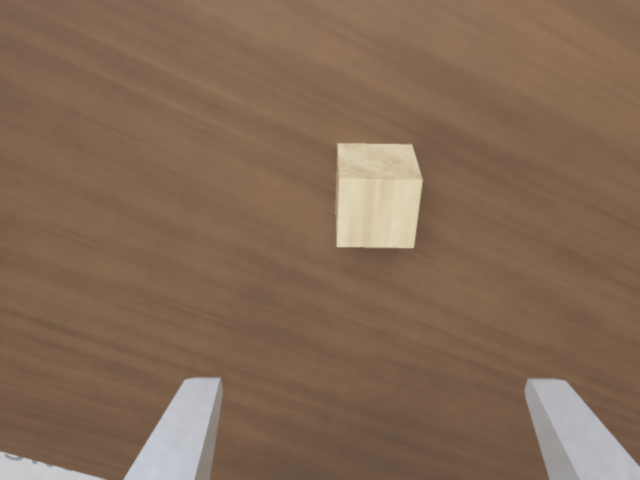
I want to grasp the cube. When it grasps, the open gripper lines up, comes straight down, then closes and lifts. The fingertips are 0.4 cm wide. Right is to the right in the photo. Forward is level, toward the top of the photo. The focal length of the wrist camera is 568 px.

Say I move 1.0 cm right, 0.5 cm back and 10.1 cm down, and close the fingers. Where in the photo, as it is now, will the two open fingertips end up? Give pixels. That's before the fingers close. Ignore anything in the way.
[293, 173] and [466, 173]

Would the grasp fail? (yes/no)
no
